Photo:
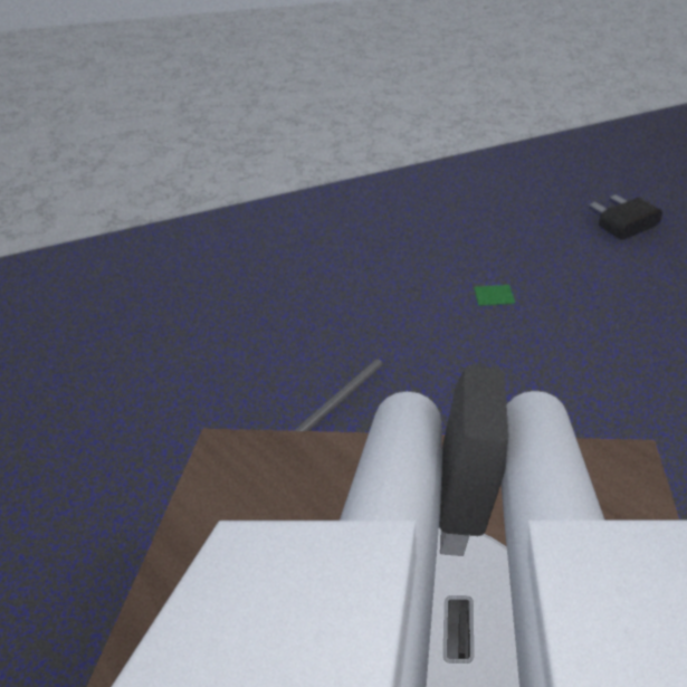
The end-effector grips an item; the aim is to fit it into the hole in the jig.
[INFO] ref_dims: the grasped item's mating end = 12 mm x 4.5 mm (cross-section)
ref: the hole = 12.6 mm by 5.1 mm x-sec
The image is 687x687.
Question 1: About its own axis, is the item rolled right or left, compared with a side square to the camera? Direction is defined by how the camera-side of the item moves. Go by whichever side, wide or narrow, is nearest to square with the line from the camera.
right
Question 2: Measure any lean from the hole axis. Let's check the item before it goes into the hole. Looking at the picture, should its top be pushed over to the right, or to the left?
Left
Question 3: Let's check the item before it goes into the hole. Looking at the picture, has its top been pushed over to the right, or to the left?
Right
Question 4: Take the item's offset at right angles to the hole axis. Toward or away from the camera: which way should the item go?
Toward the camera
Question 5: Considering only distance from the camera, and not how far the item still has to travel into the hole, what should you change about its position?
Move it closer to the camera
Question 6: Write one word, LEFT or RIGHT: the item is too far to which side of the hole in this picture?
LEFT
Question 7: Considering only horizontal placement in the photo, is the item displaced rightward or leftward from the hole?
It's displaced leftward.
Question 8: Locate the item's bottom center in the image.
[452, 525]
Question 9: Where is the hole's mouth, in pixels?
[458, 628]
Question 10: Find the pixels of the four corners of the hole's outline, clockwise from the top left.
[448, 599], [469, 599], [470, 659], [446, 658]
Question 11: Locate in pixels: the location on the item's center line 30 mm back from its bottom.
[479, 422]
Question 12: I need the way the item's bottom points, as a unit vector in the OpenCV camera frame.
[-0.16, 0.80, 0.58]
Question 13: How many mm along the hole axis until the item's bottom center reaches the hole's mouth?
38 mm
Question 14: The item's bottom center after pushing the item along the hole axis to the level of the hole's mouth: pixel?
[448, 618]
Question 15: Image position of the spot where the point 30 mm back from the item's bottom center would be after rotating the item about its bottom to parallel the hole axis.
[456, 421]
